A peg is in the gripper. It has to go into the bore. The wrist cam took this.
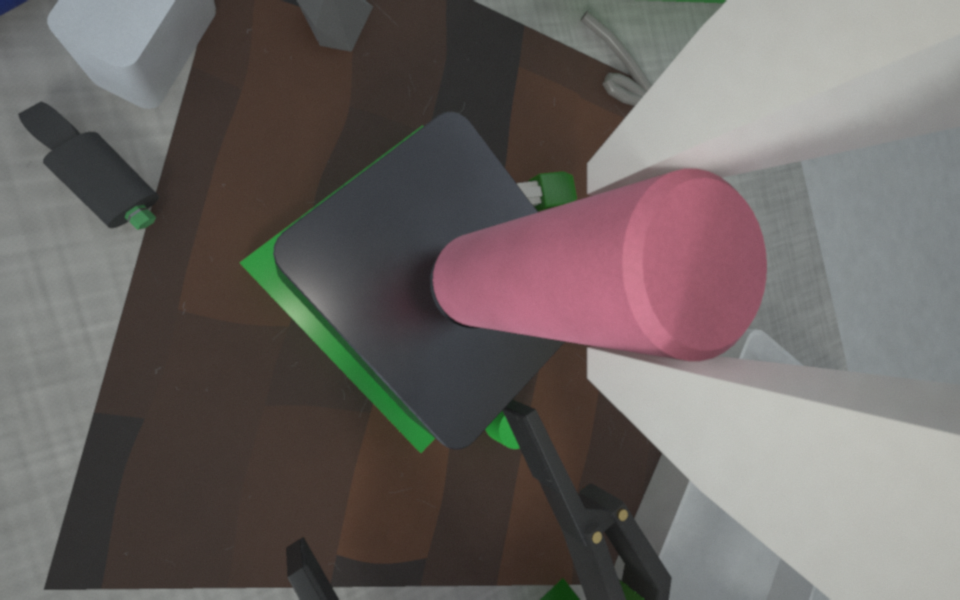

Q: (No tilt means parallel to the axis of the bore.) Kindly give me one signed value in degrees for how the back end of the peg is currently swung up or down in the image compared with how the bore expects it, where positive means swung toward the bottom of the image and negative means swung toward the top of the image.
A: +3°
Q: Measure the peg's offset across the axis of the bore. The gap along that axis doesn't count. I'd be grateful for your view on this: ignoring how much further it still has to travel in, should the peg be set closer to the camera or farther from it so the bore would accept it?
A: farther
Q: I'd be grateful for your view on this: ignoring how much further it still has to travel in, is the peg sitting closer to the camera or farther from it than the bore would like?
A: closer
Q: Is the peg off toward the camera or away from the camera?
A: toward the camera
